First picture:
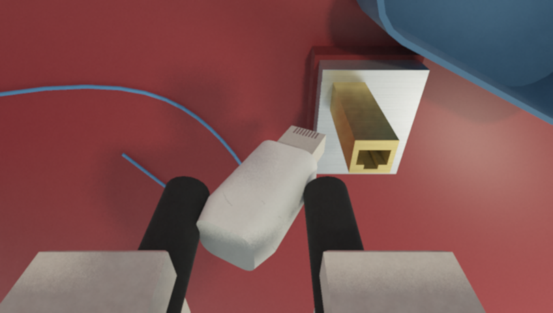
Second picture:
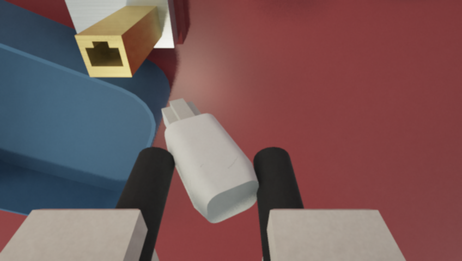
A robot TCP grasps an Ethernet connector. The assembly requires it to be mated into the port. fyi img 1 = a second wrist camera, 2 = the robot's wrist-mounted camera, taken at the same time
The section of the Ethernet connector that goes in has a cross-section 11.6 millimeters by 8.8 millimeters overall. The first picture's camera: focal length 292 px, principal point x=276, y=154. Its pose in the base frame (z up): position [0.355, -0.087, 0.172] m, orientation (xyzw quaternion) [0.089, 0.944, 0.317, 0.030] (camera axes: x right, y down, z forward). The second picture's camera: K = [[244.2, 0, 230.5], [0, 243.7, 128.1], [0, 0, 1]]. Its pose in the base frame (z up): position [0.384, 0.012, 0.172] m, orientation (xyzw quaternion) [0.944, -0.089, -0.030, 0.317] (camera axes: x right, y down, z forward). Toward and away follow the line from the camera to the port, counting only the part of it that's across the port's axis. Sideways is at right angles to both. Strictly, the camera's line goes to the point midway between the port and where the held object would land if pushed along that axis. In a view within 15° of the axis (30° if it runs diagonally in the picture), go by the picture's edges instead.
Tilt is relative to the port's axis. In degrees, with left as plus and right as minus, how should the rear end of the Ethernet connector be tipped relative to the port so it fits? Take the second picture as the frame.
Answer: +21°

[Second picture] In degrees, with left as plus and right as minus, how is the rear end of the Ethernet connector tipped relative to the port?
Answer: -21°

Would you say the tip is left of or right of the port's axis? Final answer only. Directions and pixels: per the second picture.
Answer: right

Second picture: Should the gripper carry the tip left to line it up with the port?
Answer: yes

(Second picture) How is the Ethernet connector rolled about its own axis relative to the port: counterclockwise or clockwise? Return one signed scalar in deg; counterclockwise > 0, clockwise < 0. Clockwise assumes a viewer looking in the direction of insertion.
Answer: 0

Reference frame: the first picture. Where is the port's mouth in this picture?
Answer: x=373, y=157

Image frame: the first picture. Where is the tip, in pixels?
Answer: x=308, y=138

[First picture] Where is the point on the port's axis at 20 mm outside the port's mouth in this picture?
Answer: x=389, y=194

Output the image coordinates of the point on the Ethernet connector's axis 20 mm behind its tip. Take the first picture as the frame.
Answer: x=280, y=174

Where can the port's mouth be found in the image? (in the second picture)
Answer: x=104, y=57

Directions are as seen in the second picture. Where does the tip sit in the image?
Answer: x=177, y=111

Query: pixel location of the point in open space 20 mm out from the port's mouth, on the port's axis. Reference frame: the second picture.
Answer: x=78, y=81

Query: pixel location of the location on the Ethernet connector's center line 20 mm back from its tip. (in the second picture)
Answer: x=196, y=142

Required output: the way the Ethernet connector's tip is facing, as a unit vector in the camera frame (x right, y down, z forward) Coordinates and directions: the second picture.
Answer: [-0.46, -0.54, 0.71]

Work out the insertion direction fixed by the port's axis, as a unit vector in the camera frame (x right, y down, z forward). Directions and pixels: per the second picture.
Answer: [0.00, -0.60, 0.80]

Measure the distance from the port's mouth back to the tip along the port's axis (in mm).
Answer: 11.7

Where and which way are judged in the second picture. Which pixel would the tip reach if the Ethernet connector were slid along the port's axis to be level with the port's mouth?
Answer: x=182, y=96

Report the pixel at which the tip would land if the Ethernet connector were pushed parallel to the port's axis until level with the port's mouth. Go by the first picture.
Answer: x=305, y=119

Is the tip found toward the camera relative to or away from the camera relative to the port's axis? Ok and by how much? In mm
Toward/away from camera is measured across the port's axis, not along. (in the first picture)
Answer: 25.7 mm toward

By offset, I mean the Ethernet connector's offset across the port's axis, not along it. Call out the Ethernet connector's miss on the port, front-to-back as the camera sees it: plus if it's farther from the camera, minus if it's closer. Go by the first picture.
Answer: -25.7 mm

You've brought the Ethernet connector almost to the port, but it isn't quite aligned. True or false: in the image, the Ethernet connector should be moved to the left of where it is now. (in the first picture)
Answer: False

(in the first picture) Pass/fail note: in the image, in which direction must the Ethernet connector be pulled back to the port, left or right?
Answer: Right
